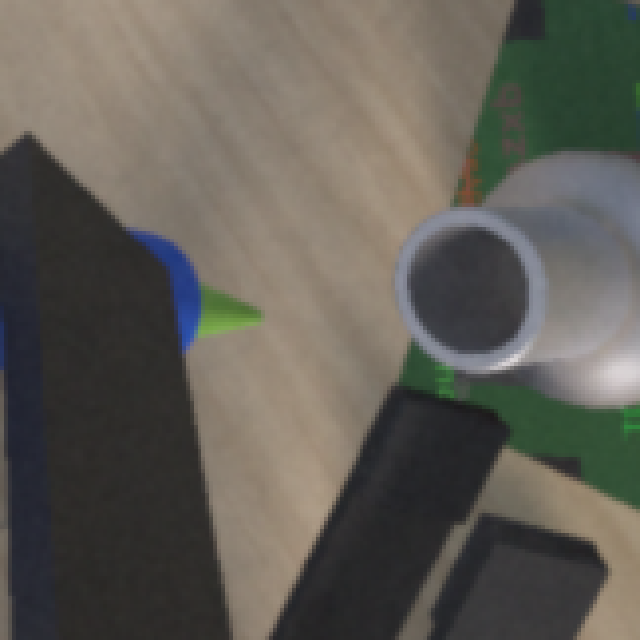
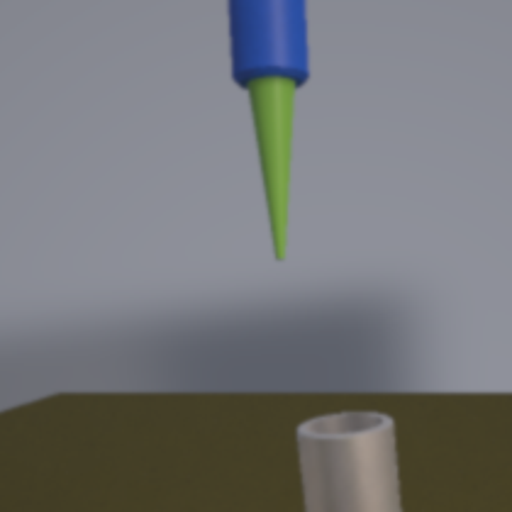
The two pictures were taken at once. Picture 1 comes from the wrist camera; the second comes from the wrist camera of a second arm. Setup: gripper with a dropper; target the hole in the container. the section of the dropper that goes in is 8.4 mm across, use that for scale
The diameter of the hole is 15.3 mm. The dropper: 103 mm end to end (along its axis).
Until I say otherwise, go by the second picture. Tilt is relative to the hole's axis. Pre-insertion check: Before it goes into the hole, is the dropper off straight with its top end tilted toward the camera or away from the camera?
Its top end is tilted 7.6° away from the camera.
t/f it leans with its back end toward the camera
false
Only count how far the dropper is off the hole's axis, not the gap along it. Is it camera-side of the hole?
Yes.
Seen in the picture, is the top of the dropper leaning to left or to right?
right
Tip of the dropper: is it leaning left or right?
Left.
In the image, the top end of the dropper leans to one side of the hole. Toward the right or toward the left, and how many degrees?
Toward the right, 3.4°
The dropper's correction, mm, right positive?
8.7 mm
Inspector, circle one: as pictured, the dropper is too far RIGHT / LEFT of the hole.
Left
